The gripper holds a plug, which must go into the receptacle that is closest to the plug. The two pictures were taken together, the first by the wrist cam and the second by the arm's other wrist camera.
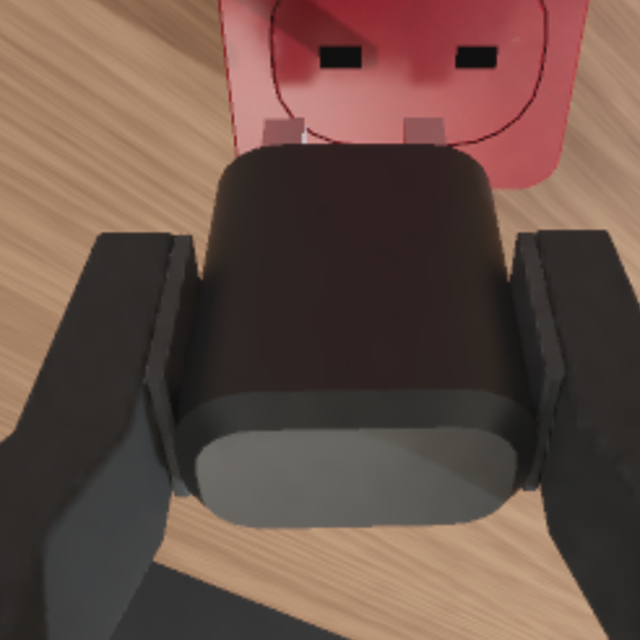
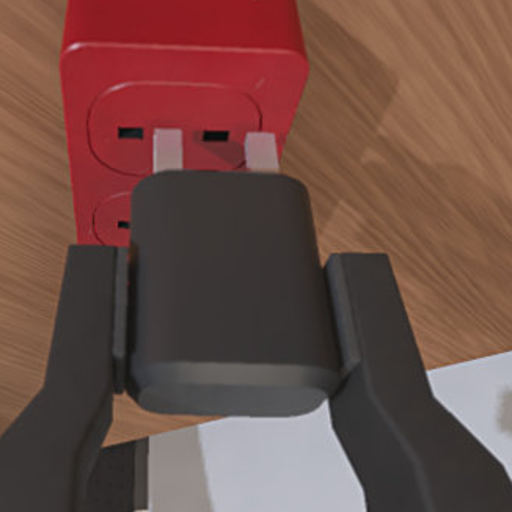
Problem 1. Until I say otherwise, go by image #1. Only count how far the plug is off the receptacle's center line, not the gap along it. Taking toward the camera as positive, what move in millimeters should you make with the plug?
7.7 mm

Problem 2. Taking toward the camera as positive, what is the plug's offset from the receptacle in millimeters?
-7.7 mm

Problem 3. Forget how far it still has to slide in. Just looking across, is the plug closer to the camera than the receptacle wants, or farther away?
farther away

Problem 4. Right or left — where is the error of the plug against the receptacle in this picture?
Left
